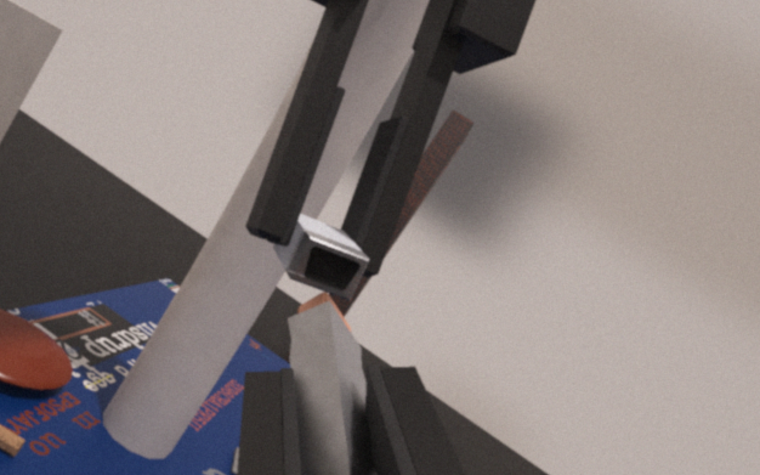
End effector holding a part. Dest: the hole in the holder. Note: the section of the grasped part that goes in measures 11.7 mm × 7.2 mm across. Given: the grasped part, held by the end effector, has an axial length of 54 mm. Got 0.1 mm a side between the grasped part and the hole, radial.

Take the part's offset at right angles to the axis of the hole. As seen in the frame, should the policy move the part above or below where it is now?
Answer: Above
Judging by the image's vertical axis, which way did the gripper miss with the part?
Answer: Down
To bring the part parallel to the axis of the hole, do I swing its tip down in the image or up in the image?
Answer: Down
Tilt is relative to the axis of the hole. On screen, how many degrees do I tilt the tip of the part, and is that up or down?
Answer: 19°, down
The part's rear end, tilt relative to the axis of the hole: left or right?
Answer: Left
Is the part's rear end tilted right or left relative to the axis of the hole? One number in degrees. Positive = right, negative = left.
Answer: -8
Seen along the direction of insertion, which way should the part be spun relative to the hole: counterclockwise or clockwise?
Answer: It should be spun counterclockwise.
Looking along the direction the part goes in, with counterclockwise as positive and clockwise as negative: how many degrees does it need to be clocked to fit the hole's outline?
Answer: 36°
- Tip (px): [323, 314]
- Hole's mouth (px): [330, 269]
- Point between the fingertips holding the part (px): [329, 399]
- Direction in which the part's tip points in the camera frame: [-0.03, -0.63, 0.78]
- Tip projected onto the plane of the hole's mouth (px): [309, 291]
